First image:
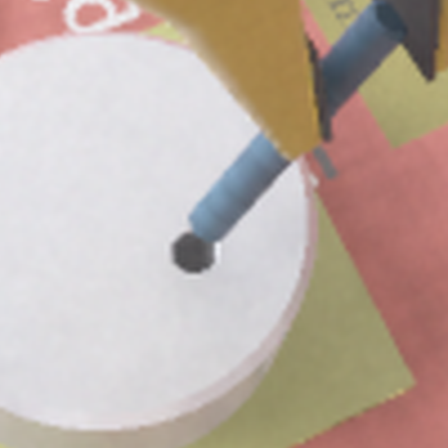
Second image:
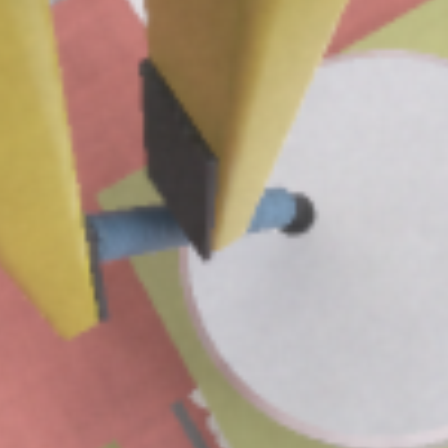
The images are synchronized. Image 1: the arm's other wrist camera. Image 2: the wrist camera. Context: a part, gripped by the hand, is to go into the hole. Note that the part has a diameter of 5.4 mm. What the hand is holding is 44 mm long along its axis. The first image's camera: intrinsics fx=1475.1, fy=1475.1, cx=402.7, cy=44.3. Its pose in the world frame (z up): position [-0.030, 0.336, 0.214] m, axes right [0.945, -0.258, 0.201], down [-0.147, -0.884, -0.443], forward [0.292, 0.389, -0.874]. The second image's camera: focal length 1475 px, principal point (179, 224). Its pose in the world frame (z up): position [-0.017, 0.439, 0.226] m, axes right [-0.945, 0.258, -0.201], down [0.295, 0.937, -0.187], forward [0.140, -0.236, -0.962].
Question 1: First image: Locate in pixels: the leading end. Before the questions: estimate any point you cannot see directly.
(206, 226)
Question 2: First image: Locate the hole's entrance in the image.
(194, 251)
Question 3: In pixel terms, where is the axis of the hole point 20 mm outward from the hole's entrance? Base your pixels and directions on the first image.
(207, 197)
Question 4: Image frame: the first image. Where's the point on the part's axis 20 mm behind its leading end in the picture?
(282, 138)
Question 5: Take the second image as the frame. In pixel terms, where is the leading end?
(279, 207)
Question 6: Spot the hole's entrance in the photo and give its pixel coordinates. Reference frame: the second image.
(293, 214)
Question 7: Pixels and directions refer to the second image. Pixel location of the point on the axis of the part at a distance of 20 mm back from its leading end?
(200, 220)
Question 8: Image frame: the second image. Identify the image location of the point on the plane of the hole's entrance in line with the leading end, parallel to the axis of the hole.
(287, 218)
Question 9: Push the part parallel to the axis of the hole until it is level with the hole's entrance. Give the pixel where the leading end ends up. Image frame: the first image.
(200, 247)
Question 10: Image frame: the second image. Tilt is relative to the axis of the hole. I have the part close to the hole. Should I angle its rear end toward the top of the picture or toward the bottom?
Top
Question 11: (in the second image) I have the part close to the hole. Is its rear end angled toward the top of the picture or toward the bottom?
Bottom
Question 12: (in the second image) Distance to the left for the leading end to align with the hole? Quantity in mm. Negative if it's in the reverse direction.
-0.8
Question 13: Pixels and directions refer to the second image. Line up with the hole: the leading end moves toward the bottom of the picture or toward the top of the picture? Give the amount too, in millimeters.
up, 0.6 mm
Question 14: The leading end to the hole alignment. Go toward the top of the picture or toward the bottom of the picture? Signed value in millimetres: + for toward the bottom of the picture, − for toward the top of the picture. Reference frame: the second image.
-0.6
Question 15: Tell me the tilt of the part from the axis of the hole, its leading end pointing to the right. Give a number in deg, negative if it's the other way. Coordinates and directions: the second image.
+21
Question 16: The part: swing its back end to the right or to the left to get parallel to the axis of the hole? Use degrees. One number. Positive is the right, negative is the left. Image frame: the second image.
+21
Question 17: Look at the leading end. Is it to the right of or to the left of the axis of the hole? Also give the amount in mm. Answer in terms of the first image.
right, 0.7 mm
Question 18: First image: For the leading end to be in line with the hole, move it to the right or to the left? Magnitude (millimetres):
left, 0.7 mm
